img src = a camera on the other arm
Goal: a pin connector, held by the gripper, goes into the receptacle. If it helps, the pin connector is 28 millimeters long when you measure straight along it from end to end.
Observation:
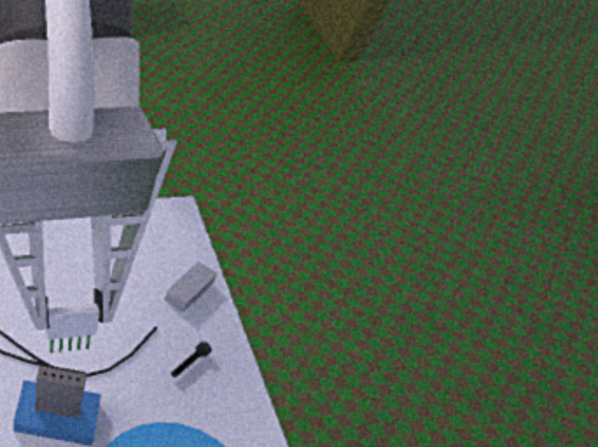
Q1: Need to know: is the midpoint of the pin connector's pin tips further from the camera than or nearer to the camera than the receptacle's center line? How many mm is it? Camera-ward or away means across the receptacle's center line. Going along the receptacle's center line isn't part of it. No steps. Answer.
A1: 2.5 mm nearer
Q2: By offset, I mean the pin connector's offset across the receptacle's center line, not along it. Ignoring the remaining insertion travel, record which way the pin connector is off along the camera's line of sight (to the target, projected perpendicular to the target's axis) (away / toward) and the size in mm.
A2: Toward, 2.5 mm
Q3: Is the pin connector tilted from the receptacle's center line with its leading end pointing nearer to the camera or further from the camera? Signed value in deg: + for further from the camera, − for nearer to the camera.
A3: -13
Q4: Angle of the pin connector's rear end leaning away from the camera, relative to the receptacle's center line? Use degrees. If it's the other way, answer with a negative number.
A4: 13
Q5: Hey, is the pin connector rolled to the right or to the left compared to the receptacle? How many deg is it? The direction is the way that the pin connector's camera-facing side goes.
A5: 21° right
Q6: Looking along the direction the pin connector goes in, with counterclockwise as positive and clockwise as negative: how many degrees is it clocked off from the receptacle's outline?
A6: 21°
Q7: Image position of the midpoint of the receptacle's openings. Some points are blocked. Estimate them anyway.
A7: [61, 376]
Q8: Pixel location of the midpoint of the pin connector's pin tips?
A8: [69, 350]
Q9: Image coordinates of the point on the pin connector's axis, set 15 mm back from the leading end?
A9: [71, 328]
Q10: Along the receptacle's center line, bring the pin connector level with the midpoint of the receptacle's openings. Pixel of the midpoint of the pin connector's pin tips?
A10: [65, 380]
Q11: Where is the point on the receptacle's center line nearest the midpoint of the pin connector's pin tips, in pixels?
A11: [65, 345]
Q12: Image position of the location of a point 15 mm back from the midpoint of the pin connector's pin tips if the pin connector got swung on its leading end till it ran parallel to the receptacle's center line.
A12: [71, 333]
